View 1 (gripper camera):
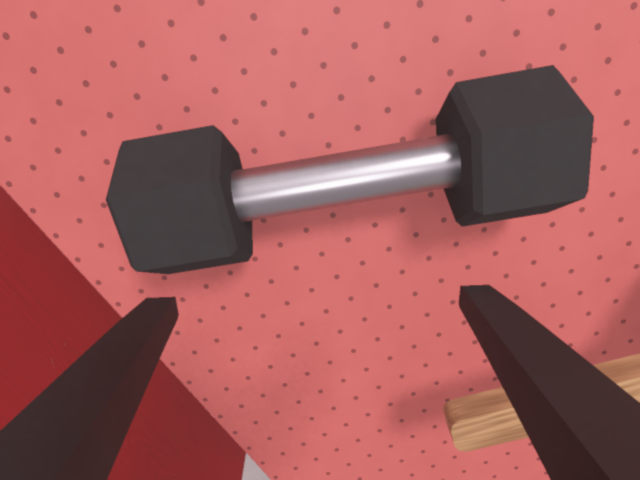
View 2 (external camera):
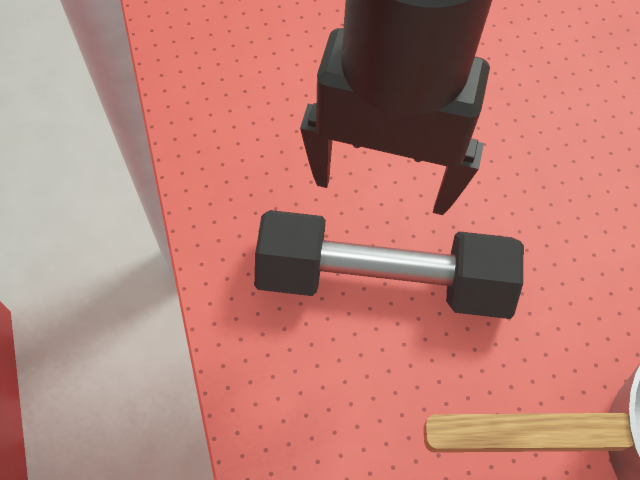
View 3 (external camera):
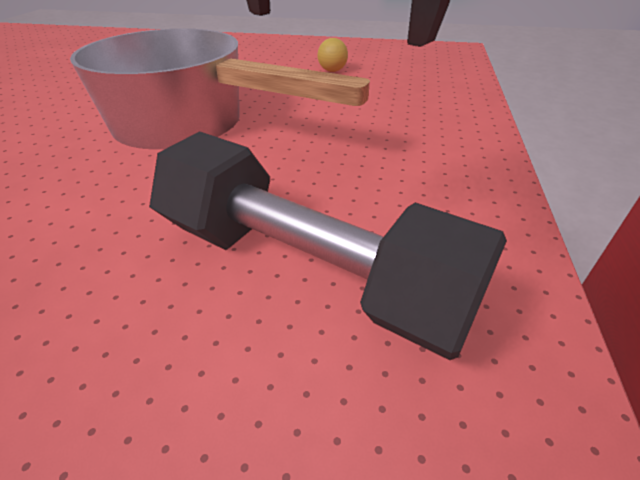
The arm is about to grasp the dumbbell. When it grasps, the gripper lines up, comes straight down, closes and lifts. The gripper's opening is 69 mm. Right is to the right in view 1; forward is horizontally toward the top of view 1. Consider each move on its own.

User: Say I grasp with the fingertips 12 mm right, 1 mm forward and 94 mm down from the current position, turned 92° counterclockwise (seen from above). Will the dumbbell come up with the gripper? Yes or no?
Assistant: No

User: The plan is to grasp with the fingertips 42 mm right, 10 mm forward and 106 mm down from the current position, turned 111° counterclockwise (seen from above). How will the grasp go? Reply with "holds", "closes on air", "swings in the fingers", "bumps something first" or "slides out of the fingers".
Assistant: swings in the fingers

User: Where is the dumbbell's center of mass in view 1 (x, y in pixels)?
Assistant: [344, 178]

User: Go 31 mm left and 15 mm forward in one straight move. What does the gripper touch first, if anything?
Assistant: Nothing
